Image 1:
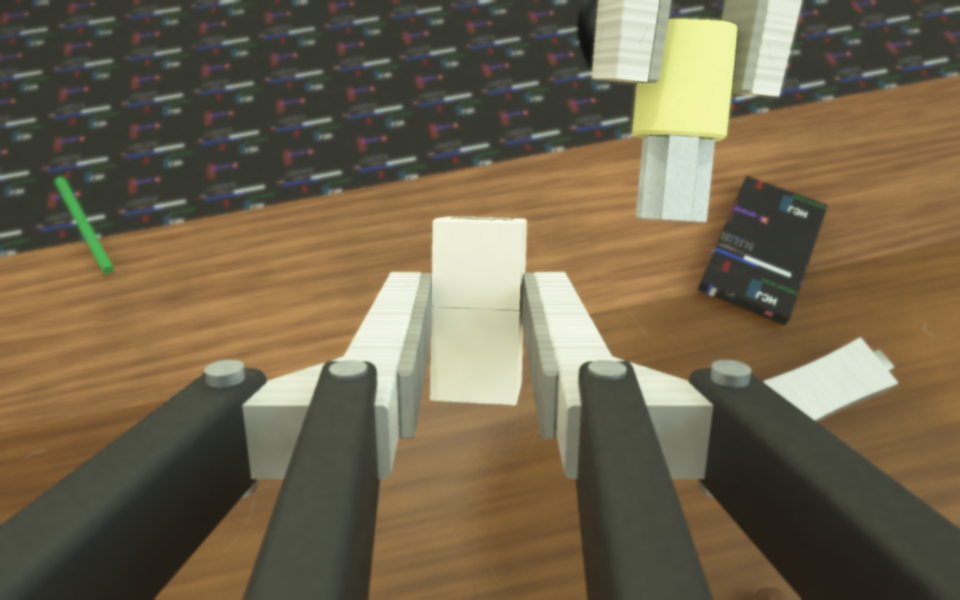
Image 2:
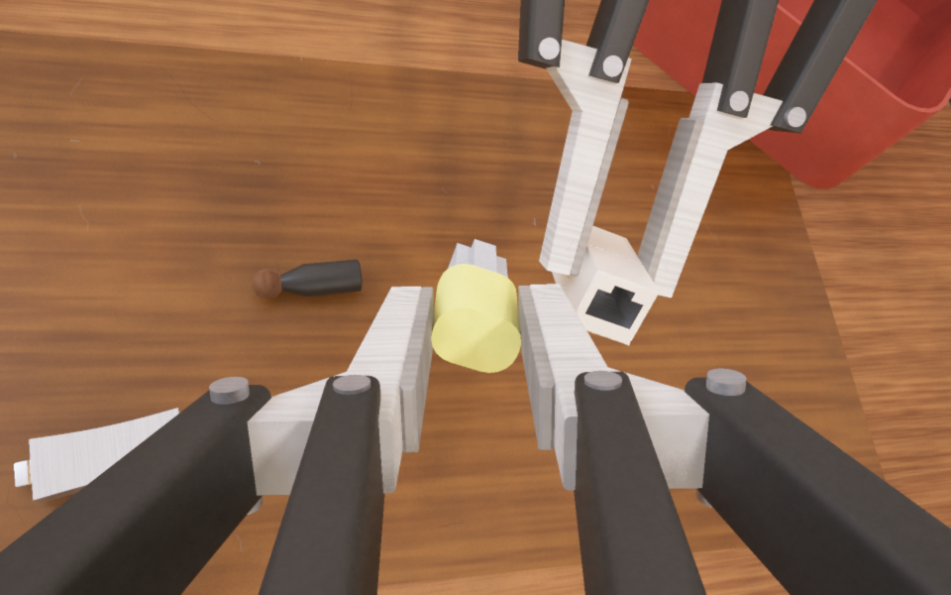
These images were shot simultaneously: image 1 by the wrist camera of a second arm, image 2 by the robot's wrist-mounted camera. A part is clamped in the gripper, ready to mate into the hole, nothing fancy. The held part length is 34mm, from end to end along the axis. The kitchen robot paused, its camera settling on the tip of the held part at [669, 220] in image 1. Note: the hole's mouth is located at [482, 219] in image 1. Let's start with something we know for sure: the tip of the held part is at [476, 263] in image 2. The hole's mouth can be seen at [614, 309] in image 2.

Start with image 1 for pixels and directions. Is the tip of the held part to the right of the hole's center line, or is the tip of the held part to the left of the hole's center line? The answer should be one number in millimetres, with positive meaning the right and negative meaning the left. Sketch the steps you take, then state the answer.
Tip at [669, 220], hole at [482, 219]
Gap along the axis ≈ 0.8 mm
Pushed straight in, it lands at [669, 224]
Its miss has a component of 187.4 px to the right
Scale that way ≈ 5.36 px/mm
Offset = 187.4 / 5.36 = 35.0 mm
=> 35.0

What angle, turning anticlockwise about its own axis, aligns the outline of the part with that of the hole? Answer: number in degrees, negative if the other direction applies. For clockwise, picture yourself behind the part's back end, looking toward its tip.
-3
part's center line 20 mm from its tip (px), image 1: [680, 110]
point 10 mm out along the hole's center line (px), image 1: [483, 166]
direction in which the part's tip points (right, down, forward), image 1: [-0.06, 0.99, 0.12]
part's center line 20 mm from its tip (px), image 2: [476, 304]
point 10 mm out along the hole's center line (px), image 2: [623, 330]
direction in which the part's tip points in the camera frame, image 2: [0.01, -0.43, 0.90]
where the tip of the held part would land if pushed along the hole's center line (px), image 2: [476, 262]
